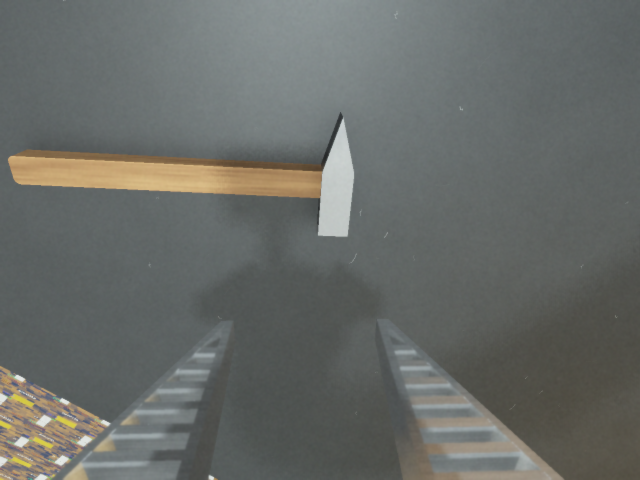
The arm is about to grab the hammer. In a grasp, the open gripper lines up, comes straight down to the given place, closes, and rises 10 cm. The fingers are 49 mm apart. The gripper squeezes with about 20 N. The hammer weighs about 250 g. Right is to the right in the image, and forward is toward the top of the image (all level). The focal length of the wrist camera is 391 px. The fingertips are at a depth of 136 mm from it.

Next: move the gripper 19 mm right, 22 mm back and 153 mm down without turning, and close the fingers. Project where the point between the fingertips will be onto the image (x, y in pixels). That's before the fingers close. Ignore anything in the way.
(331, 210)

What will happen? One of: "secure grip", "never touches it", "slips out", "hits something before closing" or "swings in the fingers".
secure grip
